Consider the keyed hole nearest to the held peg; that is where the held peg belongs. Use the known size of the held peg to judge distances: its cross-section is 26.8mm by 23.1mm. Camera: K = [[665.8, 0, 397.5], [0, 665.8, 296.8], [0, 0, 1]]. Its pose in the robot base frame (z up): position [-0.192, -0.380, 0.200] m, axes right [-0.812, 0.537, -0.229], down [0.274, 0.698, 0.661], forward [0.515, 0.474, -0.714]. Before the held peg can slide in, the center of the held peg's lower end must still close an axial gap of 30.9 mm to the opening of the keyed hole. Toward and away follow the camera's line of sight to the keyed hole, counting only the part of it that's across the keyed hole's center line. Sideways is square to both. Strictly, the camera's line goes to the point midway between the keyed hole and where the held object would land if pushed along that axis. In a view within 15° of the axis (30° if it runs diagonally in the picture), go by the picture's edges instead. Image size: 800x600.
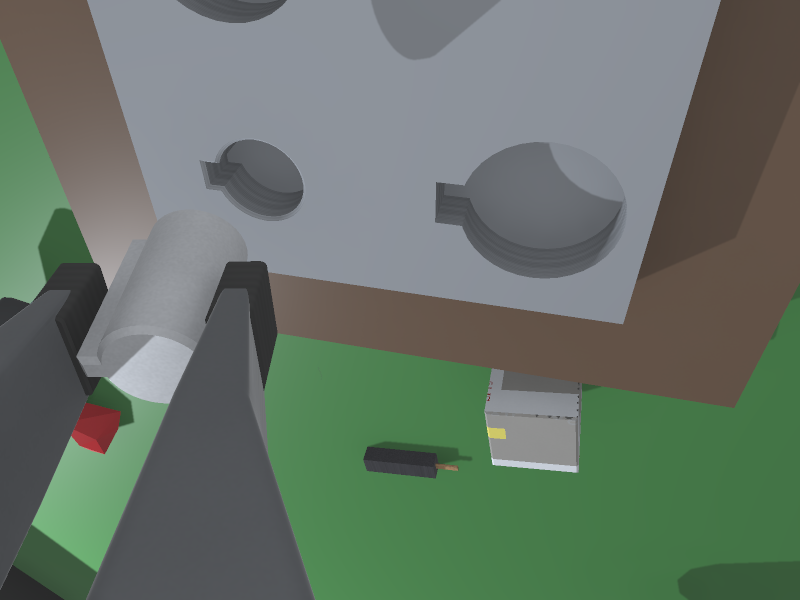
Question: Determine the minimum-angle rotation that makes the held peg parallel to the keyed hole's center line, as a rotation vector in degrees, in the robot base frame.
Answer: [7, 11, 0]
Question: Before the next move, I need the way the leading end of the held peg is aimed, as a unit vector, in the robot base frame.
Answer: [0.19, -0.12, -0.97]
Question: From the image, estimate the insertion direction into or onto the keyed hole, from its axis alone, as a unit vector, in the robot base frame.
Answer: [0.00, 0.00, -1.00]
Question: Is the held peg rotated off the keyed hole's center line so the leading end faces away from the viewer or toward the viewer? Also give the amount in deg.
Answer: 7.9 degrees away
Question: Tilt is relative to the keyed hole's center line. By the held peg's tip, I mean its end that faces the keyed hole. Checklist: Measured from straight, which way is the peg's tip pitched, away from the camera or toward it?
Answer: The tip is pitched 7.9° away from the camera.
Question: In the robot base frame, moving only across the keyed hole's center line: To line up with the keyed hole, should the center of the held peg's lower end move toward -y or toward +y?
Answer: +y
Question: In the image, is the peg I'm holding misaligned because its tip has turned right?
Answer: No
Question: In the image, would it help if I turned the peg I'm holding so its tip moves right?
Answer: Yes
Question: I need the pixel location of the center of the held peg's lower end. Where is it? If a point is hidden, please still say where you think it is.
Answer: x=200, y=245
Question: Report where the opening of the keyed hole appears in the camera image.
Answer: x=259, y=181
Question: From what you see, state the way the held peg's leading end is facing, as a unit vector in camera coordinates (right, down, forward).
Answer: [0.00, -0.68, 0.73]
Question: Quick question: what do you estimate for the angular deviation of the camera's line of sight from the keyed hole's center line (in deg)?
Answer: 41.0
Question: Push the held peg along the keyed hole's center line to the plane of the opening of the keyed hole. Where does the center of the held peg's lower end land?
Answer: x=250, y=177
